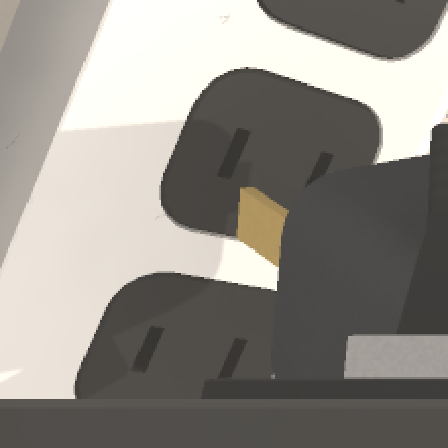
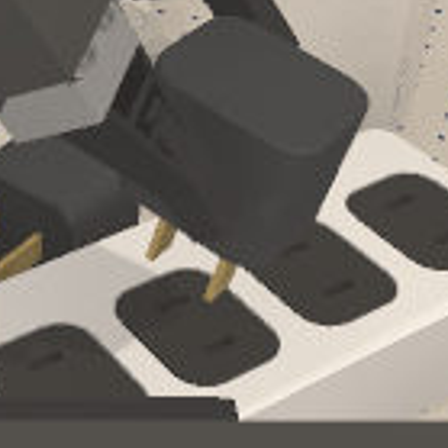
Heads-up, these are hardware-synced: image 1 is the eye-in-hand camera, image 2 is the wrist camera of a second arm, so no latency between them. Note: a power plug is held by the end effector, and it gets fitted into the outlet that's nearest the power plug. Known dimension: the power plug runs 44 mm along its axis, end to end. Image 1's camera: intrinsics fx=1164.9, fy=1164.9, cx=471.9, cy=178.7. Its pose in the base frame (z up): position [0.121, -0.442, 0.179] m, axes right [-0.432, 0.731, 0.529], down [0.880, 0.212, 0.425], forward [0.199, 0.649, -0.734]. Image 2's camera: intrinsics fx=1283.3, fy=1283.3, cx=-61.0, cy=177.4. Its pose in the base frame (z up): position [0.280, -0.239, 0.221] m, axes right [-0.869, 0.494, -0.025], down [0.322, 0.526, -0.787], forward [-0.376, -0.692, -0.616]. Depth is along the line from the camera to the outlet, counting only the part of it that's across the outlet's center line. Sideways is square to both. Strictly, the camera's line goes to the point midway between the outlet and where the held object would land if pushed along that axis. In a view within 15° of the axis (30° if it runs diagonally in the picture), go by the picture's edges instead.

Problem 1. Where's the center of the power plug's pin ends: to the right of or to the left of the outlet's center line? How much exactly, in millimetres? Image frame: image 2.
2.8 mm left
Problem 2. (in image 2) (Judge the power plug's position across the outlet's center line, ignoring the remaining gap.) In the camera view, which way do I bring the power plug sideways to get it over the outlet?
To the right
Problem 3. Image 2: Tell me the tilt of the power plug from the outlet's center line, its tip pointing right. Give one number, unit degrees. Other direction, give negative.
-10
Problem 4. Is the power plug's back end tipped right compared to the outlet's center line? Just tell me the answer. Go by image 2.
Yes
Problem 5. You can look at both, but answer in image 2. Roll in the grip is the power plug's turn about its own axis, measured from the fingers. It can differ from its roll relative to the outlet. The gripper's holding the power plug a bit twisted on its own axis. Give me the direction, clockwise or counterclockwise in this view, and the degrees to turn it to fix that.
Counterclockwise, 20°
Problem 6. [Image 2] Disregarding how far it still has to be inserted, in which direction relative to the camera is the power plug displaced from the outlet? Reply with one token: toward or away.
away
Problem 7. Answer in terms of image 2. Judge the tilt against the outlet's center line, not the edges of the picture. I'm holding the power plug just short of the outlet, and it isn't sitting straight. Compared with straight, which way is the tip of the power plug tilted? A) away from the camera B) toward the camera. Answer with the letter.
A
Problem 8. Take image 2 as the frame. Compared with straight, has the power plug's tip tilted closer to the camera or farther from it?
Farther from the camera.
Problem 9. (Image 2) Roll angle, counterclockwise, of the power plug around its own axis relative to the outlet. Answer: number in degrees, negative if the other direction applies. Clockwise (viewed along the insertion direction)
19
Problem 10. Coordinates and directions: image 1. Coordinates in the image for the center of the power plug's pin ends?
x=288, y=202
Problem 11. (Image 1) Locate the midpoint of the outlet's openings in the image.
x=276, y=165
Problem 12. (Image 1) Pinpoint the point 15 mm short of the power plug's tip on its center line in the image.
x=364, y=251
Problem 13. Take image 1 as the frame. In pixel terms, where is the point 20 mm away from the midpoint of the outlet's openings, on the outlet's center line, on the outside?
x=346, y=237
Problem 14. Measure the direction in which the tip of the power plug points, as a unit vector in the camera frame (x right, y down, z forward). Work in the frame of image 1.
[-0.67, -0.35, 0.65]
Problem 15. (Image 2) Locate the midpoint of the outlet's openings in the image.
x=195, y=323
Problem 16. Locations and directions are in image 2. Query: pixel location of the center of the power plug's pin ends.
x=186, y=272
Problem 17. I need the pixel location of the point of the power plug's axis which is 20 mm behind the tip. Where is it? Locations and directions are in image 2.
x=218, y=191
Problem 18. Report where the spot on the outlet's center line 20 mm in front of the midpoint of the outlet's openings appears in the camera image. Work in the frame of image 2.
x=207, y=240
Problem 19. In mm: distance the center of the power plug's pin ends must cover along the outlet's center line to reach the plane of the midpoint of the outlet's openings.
10.6 mm
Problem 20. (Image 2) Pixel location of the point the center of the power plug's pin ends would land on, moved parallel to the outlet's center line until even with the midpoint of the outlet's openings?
x=181, y=315
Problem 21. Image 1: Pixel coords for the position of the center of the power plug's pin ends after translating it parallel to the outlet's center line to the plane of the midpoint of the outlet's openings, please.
x=253, y=165
